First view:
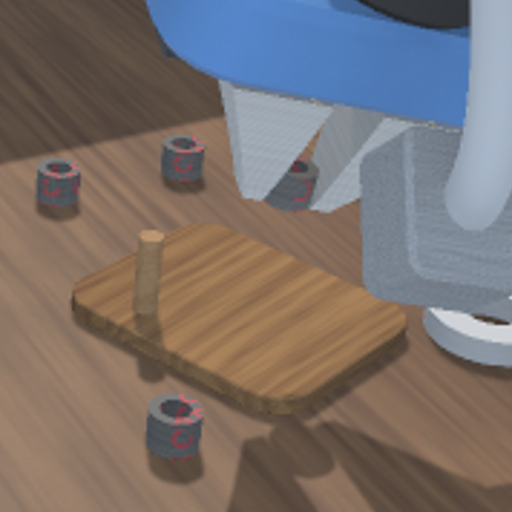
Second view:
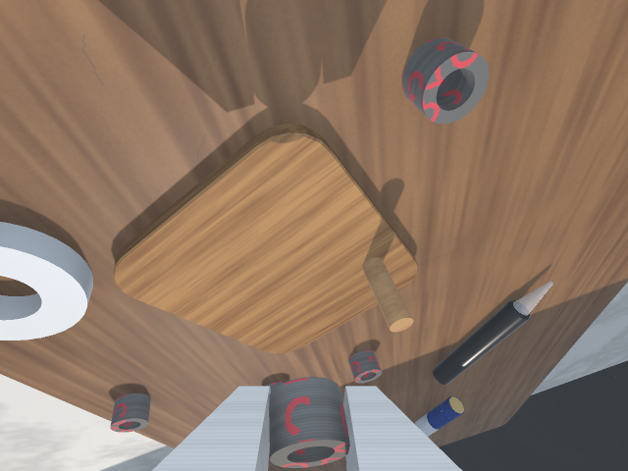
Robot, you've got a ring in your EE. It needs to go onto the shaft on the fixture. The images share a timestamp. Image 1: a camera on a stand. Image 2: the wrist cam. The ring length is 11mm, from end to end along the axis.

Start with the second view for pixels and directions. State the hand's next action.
Swing the ring's rear end 6° to the right and 5° away from the viewer, pivoting on its leading end. Move the ring 27.3 mm to the right and 24.2 mm away from the viewer. Then guide it straight on.
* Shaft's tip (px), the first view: (151, 235)
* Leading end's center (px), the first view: (284, 199)
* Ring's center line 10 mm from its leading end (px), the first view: (292, 168)
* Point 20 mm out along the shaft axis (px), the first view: (157, 174)
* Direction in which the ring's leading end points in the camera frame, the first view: [-0.18, 0.90, 0.39]
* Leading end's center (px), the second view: (304, 393)
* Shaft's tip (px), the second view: (401, 325)
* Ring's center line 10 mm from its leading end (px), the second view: (310, 448)
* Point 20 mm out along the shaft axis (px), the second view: (434, 393)
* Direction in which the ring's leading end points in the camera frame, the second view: [-0.12, -0.67, 0.74]
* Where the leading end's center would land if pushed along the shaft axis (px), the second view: (288, 316)
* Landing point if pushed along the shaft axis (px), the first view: (277, 257)

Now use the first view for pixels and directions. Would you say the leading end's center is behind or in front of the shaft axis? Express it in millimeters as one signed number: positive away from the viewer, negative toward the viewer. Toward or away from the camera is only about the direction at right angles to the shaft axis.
-3.6

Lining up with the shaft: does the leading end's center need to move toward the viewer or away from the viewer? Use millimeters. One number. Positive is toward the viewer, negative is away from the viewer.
-3.6
